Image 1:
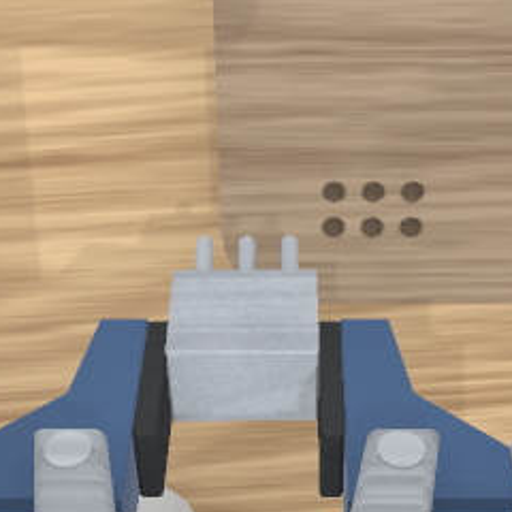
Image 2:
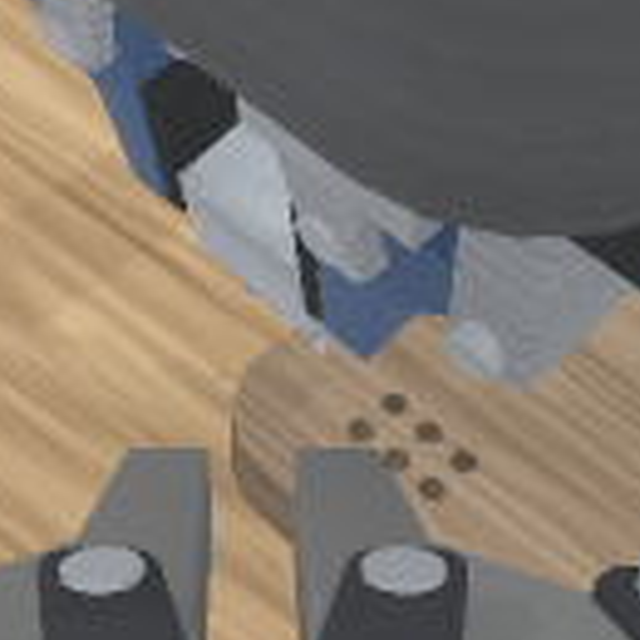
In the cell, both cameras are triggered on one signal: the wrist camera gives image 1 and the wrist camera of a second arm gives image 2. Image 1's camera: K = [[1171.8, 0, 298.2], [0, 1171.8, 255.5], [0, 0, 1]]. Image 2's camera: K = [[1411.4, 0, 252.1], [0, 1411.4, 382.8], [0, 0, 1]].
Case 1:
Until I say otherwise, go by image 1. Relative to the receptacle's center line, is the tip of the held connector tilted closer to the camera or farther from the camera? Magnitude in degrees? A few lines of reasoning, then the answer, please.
Tip at (247, 258)
20 mm back along its center line: (244, 378)
If it were straight, that would be at (240, 347)
The difference has a component of 33.6 px farther from the camera
At about 7.73 px/mm, that's 33.6 / 7.73 = 4.3 mm
Its back end leans asin(4.3 / 20) = 12° that way, so its tip points closer to the camera
So: Closer, 12°

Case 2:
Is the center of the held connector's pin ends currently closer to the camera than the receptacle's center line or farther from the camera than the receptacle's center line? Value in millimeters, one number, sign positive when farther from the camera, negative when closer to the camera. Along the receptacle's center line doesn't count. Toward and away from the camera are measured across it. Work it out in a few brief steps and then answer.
Image 1: tip at (247, 258), receptacle at (372, 210)
Image 2: tip at (305, 300), receptacle at (412, 444)
Let g be the gap along the axis, d the offset away from image 1's camera, and s the offset to the right in image 1
s ≈ -15.9 mm
In image 1 it looks 3.8 mm out along the axis: 0.44 g + 0.89 d + 0.1 s = 3.8
In image 2 it looks 12.6 mm out along the axis: 0.56 g - 0.7 d - 0.44 s = 12.6
Solving: g = 10.9 mm, d = 0.7 mm
So: 0.7

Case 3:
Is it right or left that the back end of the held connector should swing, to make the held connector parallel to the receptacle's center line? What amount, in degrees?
0°

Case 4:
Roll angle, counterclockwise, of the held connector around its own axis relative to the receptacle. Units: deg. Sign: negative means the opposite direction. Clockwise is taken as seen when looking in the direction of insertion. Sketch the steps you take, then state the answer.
Across its tip, its midline runs from (200, 258) to (295, 257)
Matched to the receptacle, that would run from (200, 258) to (295, 257)
So it's rolled about 0°
So: 0
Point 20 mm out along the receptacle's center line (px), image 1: (382, 287)
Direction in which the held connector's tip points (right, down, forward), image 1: [-0.01, -0.65, 0.76]
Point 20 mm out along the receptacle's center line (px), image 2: (435, 327)
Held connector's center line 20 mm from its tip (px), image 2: (282, 192)
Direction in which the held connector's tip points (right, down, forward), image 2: [0.14, 0.45, 0.88]
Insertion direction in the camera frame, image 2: [-0.01, 0.59, 0.81]
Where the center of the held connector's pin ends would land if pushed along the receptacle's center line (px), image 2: (300, 362)
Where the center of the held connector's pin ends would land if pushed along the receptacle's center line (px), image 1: (251, 218)
